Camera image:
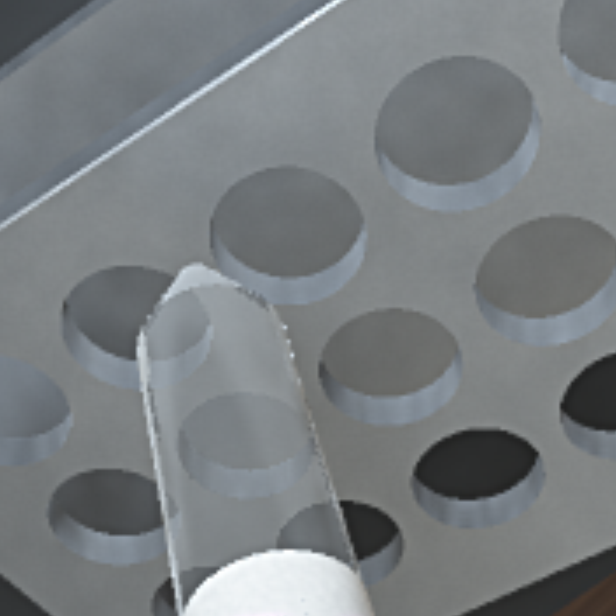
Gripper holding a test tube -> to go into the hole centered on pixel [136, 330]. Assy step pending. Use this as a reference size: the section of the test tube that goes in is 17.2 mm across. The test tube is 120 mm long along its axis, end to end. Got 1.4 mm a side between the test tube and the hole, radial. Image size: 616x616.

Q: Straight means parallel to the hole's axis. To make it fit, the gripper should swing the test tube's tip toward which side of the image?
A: Right

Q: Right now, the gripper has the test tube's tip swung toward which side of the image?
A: Left

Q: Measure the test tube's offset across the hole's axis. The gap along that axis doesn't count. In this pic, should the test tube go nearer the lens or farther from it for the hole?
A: Farther

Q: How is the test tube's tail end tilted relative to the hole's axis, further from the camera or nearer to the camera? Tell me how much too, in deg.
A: 4° nearer

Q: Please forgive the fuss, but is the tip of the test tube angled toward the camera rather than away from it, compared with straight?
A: No
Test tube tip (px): (196,279)
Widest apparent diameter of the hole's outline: 152 px
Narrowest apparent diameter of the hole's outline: 122 px
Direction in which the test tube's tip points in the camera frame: [-0.21, -0.67, 0.71]
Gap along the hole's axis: 8.6 mm
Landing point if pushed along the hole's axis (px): (199,241)
